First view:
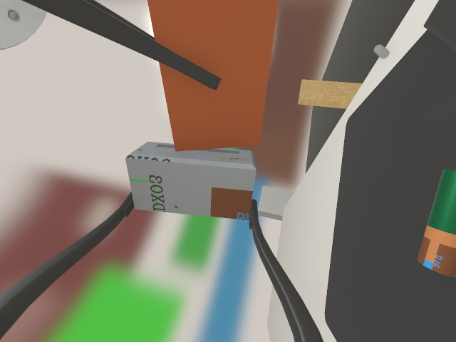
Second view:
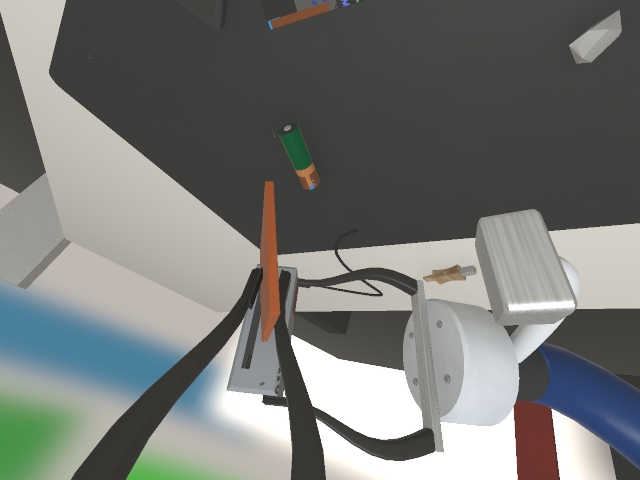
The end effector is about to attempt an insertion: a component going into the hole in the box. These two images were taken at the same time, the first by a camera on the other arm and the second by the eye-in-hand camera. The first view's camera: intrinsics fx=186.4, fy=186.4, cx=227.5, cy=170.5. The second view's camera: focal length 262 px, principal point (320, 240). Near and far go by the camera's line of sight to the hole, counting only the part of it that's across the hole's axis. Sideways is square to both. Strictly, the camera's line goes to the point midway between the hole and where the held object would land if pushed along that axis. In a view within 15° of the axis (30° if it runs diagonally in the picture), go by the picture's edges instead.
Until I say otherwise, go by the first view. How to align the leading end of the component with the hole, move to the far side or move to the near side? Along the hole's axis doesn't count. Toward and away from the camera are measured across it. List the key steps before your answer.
The first view: leading end at (218, 147), hole at (198, 149)
The second view: leading end at (263, 295), hole at (256, 318)
Let g be the gap along the axis, d the offset away from the first view's camera, and s the offset to the right in the first view
s ≈ 12.4 mm
In the first view it looks 1.4 mm out along the axis: 0.94 g + 0.34 d - 0.02 s = 1.4
In the second view it looks 10.1 mm across the axis (right is positive): -0.83 d + 0.56 s = 10.1
Solving: g = 3.1 mm, d = -3.8 mm
So: far side
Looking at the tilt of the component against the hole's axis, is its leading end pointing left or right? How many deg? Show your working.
Leading end at (218, 147)
50 mm back along its center line: (216, 51)
If it were straight, that would be at (223, 51)
The difference has a component of 7.9 px left
At about 2.11 px/mm, that's 7.9 / 2.11 = 3.7 mm
Its back end leans asin(3.7 / 50) = 4° that way, so its leading end points right
So: right, 4 deg
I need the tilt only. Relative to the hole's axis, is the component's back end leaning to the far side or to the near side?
near side
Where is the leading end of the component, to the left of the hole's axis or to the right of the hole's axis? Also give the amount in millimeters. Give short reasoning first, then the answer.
Leading end at (218, 147), hole at (198, 149)
Gap along the axis ≈ 3.1 mm
Pushed straight in, it lands at (218, 151)
Its miss has a component of 19.8 px right
Scale that way ≈ 1.6 px/mm
Offset = 19.8 / 1.6 = 12.4 mm
So: right, 12.4 mm
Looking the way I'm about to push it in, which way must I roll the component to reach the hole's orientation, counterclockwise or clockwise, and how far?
Clockwise, 13°.
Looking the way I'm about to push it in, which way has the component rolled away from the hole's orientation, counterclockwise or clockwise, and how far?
Counterclockwise, 13°.
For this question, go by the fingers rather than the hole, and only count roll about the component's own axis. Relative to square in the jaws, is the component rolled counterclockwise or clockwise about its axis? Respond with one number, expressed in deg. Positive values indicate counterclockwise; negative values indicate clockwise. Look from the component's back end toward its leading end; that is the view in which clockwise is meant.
+13
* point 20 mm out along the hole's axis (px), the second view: (249, 308)
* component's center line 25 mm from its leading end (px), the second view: (265, 282)
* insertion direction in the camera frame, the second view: [-0.04, 0.52, 0.85]
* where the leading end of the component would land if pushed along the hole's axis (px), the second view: (264, 297)
